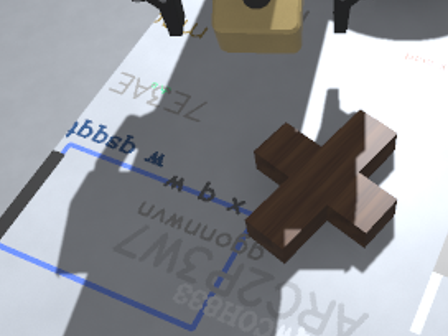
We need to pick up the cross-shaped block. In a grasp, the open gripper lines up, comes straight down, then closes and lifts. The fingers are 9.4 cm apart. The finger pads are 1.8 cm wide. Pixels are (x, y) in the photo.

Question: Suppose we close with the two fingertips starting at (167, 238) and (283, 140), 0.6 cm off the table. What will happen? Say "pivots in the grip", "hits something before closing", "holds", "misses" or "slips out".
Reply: hits something before closing
